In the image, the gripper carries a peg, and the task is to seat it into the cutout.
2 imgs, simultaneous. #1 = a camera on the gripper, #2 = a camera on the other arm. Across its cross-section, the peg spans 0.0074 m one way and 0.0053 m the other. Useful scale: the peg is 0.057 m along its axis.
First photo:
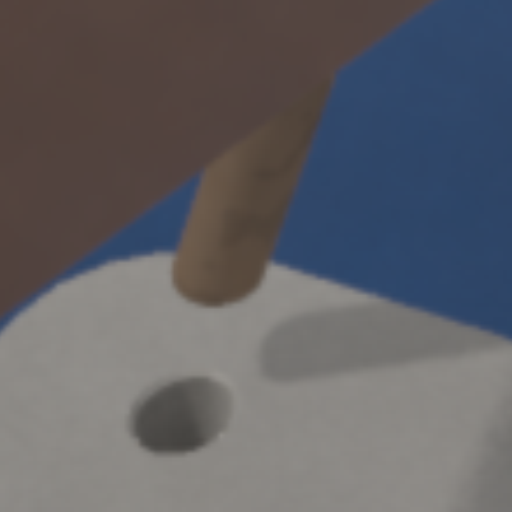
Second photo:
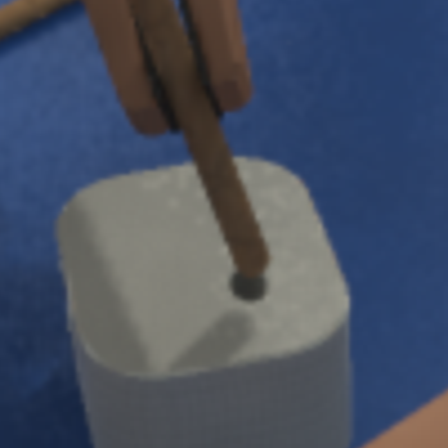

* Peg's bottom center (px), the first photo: (219,269)
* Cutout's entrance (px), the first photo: (185,410)
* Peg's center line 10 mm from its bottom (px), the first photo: (261,148)
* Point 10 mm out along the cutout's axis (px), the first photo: (190,279)
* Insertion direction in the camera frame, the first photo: [-0.11, 0.89, 0.44]
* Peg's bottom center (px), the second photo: (252,259)
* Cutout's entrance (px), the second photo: (248,283)
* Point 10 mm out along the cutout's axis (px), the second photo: (244,231)
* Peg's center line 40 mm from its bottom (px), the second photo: (169,47)
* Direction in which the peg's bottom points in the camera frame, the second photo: [0.21, 0.76, 0.62]
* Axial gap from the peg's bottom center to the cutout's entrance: 8.0 mm
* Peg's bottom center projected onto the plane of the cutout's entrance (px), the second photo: (254,300)
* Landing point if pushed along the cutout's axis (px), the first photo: (214,372)
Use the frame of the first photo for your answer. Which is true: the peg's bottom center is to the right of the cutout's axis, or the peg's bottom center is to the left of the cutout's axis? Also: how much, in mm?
Right, 1.7 mm
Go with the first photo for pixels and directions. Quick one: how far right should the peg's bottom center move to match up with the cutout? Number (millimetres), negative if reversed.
-1.7
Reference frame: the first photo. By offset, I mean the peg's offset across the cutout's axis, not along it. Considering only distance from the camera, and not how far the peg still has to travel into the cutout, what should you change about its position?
Move it closer to the camera
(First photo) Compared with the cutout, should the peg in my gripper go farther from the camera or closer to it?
It should go closer to the camera.
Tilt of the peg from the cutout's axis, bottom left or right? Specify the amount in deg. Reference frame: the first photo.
Left, 13°
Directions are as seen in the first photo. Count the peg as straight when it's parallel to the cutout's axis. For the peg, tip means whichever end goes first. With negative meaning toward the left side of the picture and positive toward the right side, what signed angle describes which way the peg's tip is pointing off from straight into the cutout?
-13°
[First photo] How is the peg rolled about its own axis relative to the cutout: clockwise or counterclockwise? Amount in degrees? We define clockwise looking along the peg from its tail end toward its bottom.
Clockwise, 4°
